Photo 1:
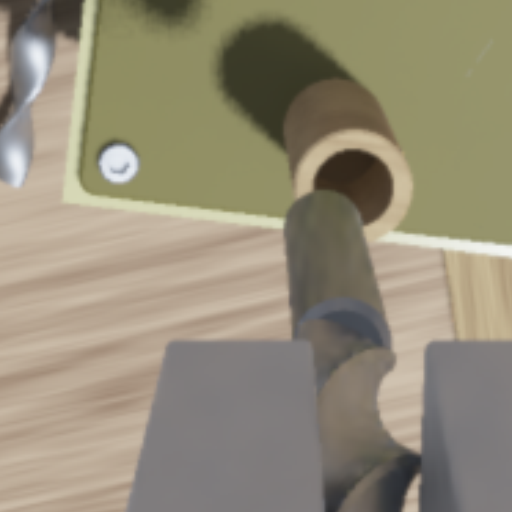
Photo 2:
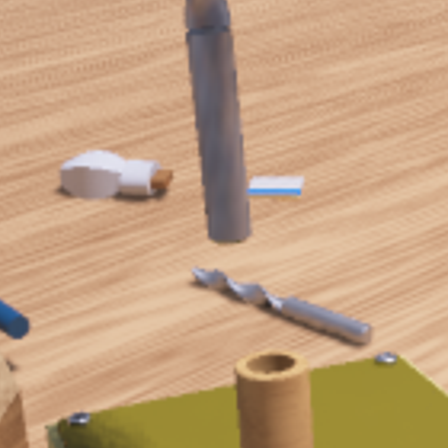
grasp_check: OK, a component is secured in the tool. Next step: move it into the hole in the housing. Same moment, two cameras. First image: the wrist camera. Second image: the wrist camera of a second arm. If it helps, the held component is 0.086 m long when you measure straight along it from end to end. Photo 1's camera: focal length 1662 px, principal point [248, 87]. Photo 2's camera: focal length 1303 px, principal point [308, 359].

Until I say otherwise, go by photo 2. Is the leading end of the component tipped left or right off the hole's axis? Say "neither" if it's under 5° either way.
neither

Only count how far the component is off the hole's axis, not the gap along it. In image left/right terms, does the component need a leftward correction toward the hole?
No

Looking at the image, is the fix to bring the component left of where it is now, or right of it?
The fix is to bring it right.
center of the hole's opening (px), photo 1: [353, 188]
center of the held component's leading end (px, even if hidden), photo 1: [322, 226]
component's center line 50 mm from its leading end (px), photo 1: [351, 397]
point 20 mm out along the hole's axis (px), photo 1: [367, 235]
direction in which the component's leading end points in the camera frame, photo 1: [0.00, -0.18, 0.98]
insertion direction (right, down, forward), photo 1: [-0.01, -0.19, 0.98]
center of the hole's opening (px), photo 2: [271, 363]
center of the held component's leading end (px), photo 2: [230, 239]
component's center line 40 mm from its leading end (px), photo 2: [207, 19]
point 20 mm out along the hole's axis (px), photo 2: [263, 264]
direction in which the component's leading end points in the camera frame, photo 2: [0.08, 0.93, 0.37]
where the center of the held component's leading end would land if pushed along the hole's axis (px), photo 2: [241, 365]
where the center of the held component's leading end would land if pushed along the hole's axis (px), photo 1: [310, 167]
